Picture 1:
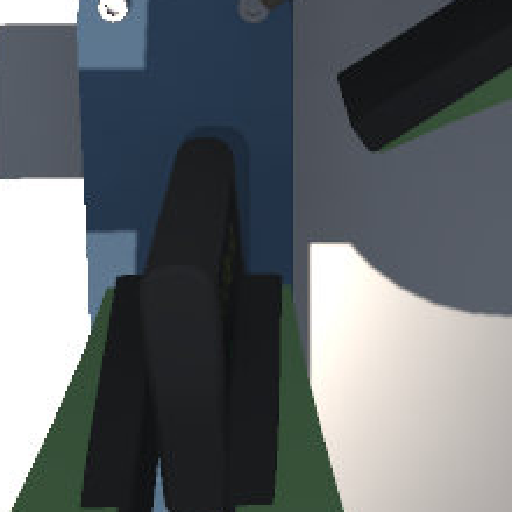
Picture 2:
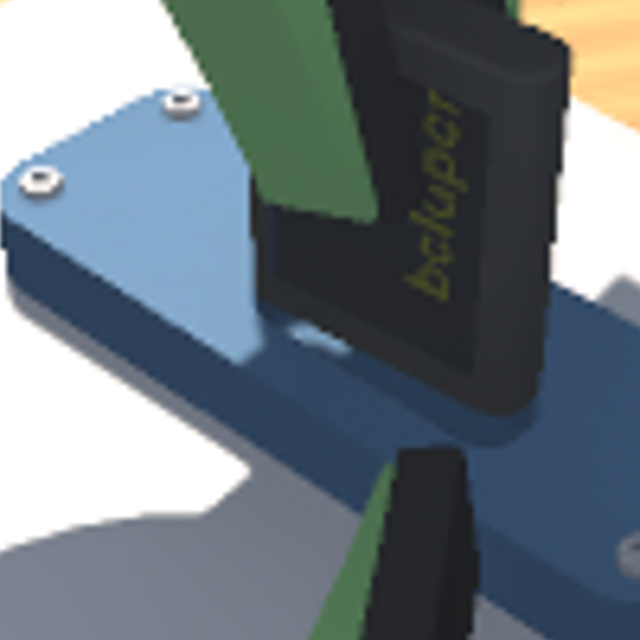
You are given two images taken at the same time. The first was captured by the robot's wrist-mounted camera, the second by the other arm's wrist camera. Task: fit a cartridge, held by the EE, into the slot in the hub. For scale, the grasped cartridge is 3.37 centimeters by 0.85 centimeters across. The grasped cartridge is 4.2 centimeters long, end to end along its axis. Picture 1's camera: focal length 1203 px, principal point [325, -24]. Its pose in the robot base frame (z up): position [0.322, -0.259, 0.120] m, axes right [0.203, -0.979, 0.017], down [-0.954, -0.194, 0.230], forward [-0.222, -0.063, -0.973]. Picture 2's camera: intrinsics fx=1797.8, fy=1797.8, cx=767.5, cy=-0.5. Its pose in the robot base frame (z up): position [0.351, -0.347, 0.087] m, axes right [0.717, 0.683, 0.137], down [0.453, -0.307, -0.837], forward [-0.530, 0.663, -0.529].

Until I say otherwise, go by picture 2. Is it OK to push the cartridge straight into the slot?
Not yet. Twist the cartridge 4.8° clockwise, as seen from its back end. Then slide it straight in.
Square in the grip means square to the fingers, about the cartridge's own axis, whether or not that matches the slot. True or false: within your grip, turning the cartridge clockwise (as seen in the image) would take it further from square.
False
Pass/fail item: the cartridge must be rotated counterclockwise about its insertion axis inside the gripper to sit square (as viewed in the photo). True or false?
False
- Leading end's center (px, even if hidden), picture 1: [213, 241]
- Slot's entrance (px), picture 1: [216, 236]
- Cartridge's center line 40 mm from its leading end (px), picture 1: [189, 393]
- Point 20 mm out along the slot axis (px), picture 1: [205, 301]
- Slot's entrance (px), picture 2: [392, 350]
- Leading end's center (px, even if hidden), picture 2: [394, 336]
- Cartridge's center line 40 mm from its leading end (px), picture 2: [406, 14]
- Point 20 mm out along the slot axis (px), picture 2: [398, 200]
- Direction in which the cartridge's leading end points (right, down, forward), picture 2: [-0.14, 0.84, 0.53]
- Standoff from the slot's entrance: 2 mm
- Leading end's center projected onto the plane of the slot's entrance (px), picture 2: [393, 348]
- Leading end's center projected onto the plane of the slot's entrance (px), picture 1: [214, 236]
